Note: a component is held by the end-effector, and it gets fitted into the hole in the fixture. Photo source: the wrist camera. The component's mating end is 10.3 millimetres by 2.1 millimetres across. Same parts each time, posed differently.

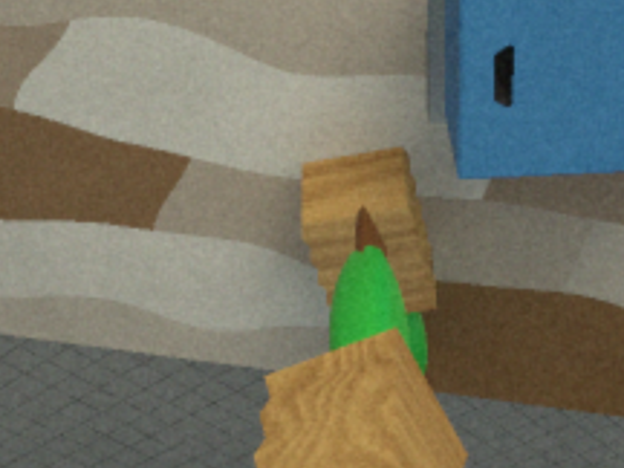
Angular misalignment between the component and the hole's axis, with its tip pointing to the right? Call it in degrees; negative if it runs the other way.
2

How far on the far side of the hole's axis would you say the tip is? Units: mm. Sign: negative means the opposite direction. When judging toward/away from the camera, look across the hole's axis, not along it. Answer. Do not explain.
21.3
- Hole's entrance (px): (503, 76)
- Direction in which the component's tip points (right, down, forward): [-0.01, -0.56, 0.83]

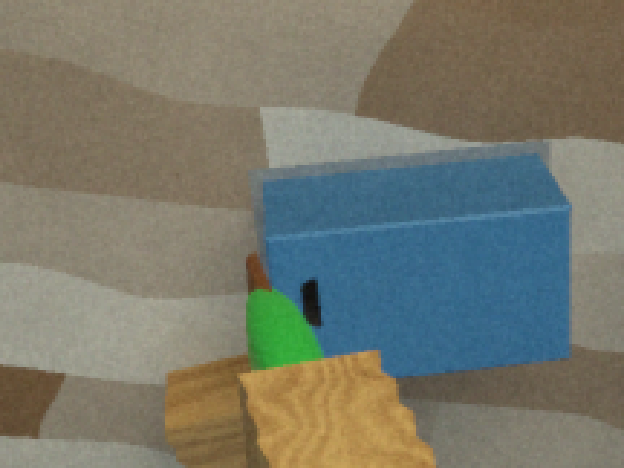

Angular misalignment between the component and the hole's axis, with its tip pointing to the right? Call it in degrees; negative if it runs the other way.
-10

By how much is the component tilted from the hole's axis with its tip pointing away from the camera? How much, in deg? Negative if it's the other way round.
-1

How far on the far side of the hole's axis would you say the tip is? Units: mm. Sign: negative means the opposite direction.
-15.5
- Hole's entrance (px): (311, 304)
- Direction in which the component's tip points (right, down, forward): [-0.27, -0.45, 0.85]

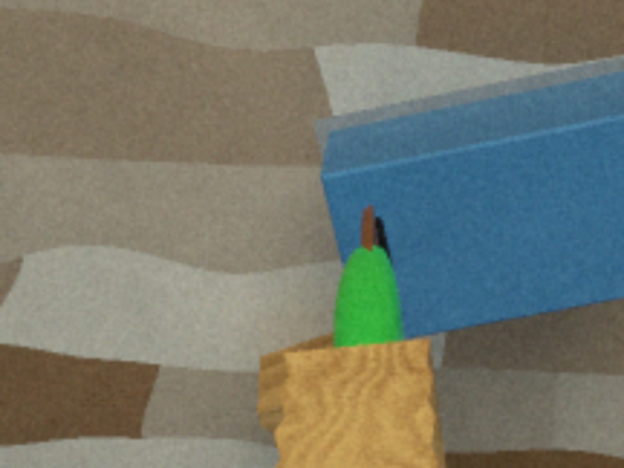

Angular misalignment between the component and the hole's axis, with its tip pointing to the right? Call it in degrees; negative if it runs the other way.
-1

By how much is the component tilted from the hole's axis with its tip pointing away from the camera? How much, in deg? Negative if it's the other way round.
-11

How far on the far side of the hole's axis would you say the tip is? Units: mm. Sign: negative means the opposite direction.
-5.7
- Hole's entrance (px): (379, 246)
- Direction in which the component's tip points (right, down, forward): [-0.01, -0.56, 0.83]
